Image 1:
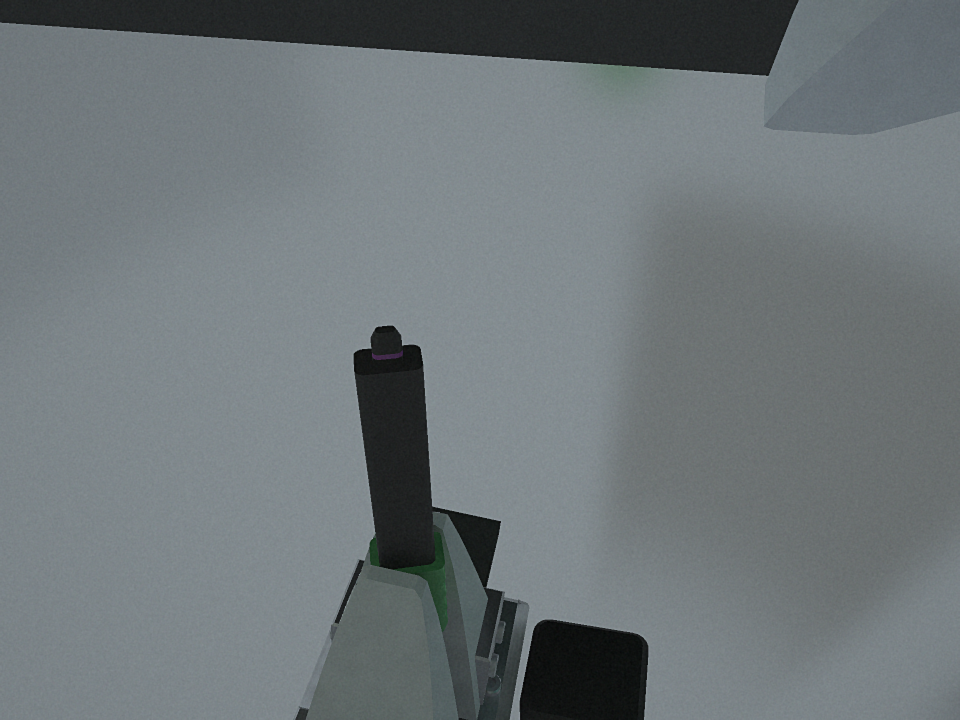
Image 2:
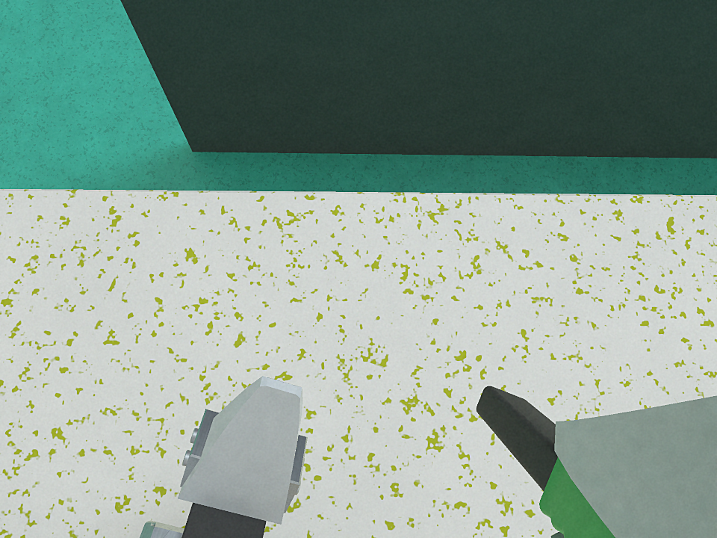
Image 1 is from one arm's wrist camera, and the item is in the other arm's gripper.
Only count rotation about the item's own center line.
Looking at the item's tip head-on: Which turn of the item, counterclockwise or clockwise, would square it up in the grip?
Clockwise

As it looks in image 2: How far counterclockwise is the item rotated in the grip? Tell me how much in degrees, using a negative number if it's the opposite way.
-20.3

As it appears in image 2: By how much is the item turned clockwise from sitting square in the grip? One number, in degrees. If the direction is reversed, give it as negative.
20.3
